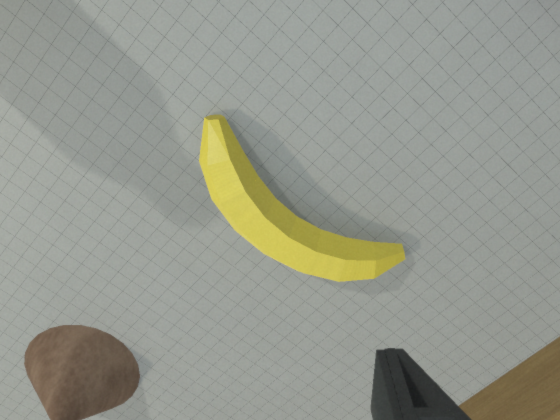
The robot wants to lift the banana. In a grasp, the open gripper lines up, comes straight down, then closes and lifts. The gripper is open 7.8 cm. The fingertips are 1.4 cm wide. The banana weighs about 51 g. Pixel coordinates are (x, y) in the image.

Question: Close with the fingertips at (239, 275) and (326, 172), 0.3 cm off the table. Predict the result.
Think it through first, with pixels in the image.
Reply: Way in: clear.
The fingers overlap it by 2.2 cm from their tips.
Width at the pads: 2.8 cm
Once gripped, the pads press on it head-on.
Weight: about 51 g
Center of mass: (288, 225), 0.7 cm horizontally from the middle of where it's gripped
The pads can hold that.
Answer: It's held firmly, and lifts cleanly.
